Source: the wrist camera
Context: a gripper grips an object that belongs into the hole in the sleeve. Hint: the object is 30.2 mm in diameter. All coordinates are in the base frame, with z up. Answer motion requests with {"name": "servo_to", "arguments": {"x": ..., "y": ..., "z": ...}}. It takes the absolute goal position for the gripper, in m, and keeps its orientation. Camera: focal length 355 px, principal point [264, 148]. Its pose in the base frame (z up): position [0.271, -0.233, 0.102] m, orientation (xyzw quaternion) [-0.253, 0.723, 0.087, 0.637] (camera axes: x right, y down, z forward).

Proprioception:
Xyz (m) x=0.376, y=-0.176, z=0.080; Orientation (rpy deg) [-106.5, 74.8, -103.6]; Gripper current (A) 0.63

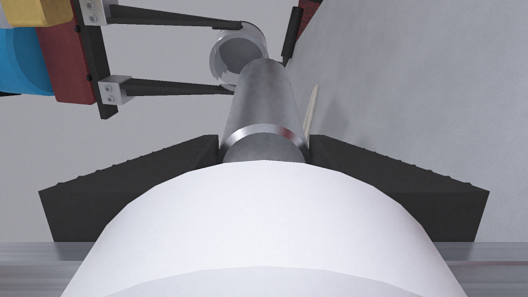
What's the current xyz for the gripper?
x=0.376, y=-0.176, z=0.080
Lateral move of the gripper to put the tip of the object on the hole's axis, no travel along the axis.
{"name": "servo_to", "arguments": {"x": 0.377, "y": -0.177, "z": 0.096}}
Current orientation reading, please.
[-106.5, 74.8, -103.6]
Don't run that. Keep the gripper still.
{"name": "servo_to", "arguments": {"x": 0.376, "y": -0.176, "z": 0.080}}
